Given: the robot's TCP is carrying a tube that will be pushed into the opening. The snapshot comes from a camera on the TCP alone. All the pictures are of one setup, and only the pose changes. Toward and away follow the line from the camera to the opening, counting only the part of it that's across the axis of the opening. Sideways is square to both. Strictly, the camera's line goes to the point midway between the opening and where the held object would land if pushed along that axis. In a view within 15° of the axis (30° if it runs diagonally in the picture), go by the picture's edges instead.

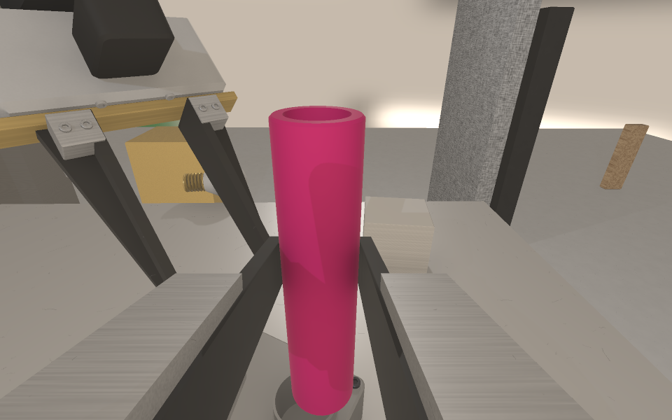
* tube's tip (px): (322, 384)
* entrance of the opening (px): (305, 397)
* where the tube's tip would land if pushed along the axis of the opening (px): (322, 397)
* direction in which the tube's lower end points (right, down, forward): [-0.01, 0.89, 0.46]

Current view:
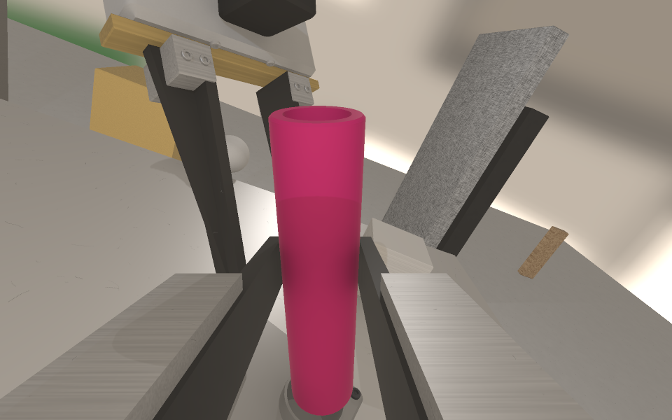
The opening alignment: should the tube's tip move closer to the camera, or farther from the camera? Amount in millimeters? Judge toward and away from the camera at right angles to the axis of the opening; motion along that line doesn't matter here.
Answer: 0.0 mm
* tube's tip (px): (322, 384)
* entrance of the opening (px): (315, 396)
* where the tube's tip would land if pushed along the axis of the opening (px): (315, 396)
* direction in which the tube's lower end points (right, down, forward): [-0.01, 0.89, 0.46]
